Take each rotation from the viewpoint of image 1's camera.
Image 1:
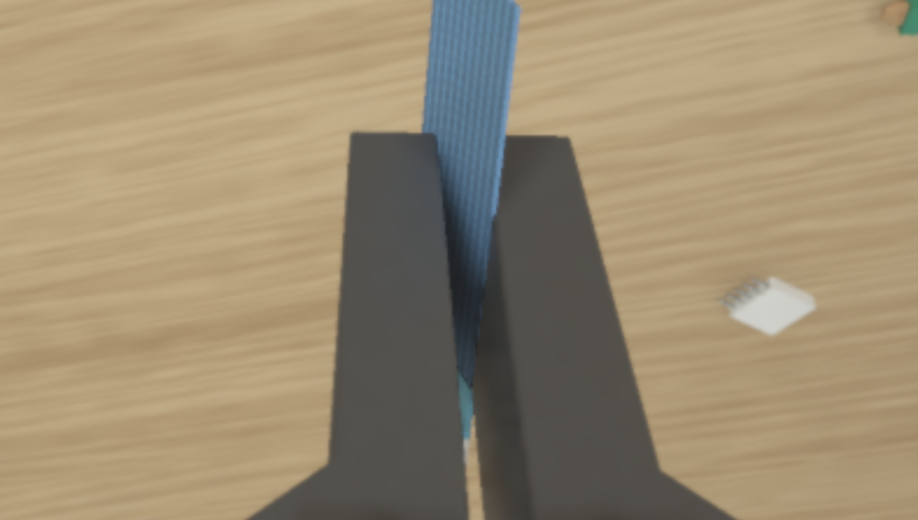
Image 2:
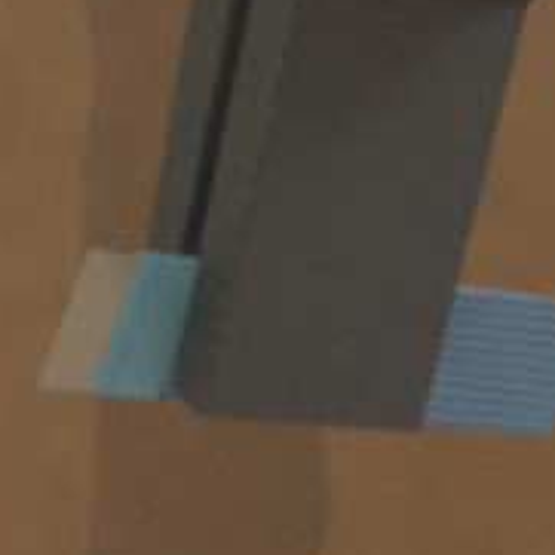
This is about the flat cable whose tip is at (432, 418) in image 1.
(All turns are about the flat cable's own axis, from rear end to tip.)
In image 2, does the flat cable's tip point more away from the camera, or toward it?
toward
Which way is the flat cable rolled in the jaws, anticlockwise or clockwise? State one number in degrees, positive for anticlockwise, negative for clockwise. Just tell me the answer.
+19
